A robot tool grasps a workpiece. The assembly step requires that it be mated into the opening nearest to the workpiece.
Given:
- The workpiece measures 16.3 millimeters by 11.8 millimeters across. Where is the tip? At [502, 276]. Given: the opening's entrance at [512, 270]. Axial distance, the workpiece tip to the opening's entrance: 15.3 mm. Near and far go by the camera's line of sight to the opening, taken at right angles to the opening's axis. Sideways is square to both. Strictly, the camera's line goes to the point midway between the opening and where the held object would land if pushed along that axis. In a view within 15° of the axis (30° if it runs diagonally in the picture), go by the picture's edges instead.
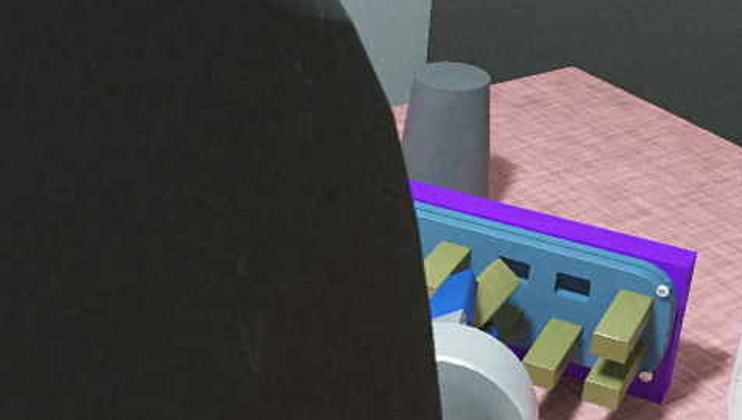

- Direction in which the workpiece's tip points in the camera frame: [0.51, -0.37, 0.78]
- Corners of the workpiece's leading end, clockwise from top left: [483, 270], [499, 257], [522, 282], [506, 295]
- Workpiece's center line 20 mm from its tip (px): [487, 293]
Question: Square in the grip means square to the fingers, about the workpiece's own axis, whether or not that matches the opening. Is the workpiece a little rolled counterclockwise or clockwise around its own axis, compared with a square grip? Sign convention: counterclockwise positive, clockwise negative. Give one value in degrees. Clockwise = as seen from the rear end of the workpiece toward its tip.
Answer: 23
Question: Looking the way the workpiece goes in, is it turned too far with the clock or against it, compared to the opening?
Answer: With it
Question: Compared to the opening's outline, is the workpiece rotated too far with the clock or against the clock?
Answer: with
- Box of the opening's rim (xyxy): [494, 255, 530, 286]
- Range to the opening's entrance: 65.2 cm
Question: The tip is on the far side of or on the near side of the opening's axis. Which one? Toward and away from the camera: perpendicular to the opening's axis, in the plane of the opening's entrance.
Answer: Near side
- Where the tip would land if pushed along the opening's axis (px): [513, 262]
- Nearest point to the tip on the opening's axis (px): [501, 284]
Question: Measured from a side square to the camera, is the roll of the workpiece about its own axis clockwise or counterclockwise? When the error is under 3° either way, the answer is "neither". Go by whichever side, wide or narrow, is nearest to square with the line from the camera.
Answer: Clockwise
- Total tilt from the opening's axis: 3°
